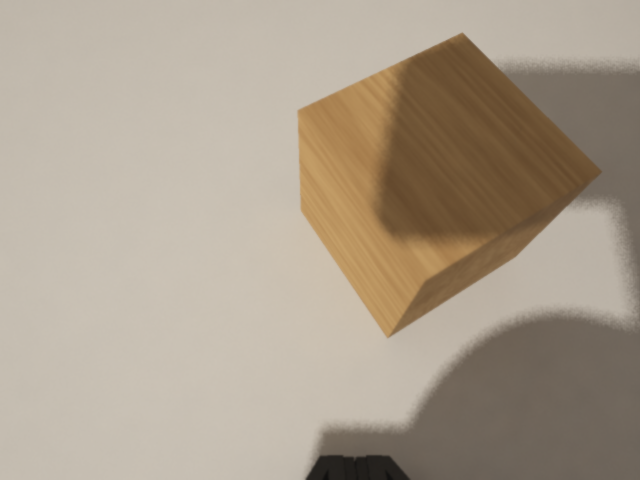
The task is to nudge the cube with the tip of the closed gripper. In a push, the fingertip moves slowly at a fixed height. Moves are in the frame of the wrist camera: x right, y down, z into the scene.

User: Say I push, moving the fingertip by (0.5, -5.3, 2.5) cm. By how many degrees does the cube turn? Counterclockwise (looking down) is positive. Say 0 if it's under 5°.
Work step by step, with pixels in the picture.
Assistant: The push goes from (354, 463) to (367, 223).
In the picture, it goes mostly up.
The center of mass is at (422, 194). Projected to the push's height, it's at (409, 226).
The push's line passes left of the center of mass.
Pushing up, left of the center of mass, turns it clockwise.
Answer: -12
